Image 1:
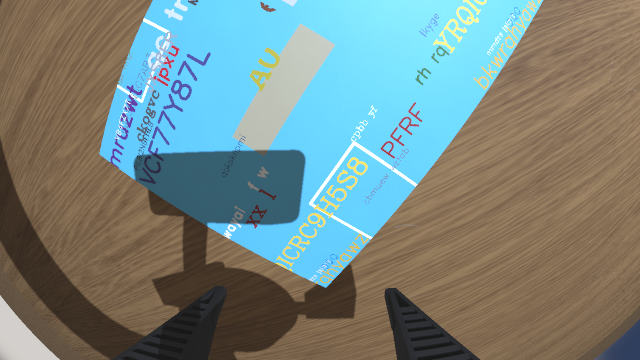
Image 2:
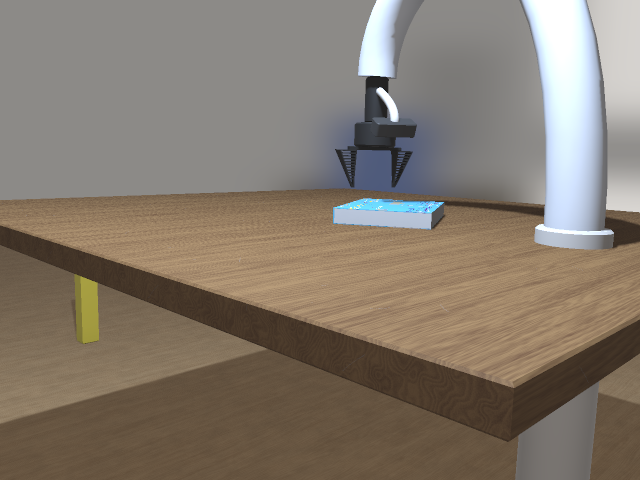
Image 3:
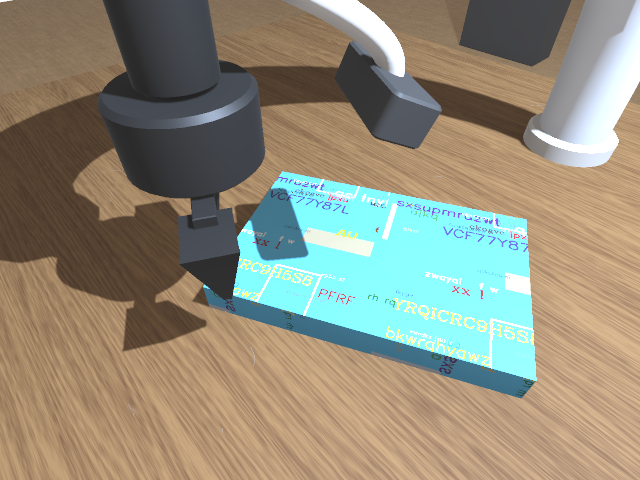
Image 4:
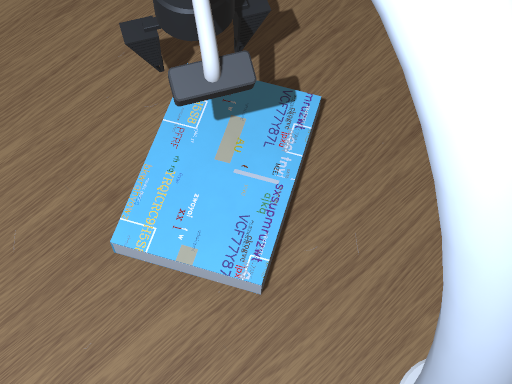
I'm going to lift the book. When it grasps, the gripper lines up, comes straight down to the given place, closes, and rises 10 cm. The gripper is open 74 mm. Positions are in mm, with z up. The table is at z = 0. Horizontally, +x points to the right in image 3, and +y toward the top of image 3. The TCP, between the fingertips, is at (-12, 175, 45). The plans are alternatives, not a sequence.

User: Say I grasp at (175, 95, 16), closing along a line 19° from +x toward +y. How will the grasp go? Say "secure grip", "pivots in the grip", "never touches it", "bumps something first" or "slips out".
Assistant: slips out

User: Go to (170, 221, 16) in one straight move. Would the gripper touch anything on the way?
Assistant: Yes.
